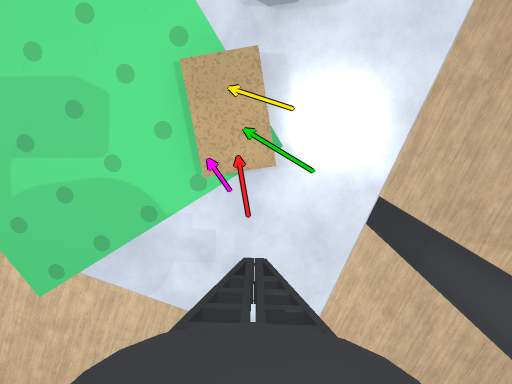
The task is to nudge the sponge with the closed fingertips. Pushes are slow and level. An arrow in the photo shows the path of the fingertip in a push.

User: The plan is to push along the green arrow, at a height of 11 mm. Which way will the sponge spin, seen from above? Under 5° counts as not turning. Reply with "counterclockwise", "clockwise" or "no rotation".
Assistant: clockwise
